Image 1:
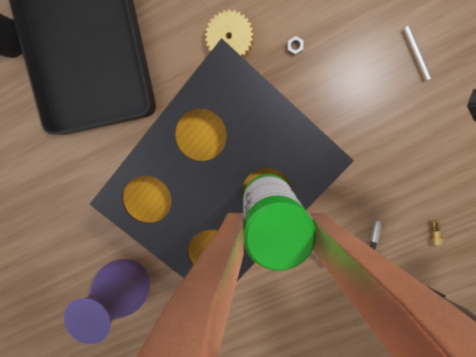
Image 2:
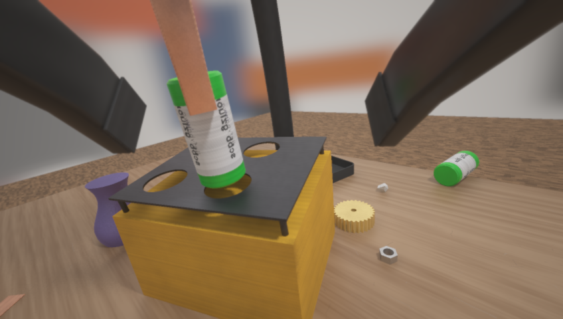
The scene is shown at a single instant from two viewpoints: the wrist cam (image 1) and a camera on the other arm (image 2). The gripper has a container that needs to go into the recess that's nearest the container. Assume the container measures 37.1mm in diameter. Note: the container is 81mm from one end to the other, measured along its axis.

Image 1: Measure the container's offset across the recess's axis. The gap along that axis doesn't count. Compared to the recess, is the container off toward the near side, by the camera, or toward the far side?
Toward the far side, 1.4 mm.

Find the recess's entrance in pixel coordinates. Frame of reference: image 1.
(266, 192)

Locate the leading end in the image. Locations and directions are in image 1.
(267, 196)

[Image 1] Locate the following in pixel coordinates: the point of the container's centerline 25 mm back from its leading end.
(270, 206)

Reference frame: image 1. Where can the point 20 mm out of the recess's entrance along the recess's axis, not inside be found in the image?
(269, 199)

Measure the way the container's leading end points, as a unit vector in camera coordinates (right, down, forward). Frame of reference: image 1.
[0.02, -0.20, 0.98]

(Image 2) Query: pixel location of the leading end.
(223, 177)

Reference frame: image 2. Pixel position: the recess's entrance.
(227, 184)

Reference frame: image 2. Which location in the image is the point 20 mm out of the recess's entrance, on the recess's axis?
(221, 163)

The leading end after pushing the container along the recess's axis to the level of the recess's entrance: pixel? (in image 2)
(226, 184)

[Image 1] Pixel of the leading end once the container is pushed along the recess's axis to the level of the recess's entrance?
(266, 194)
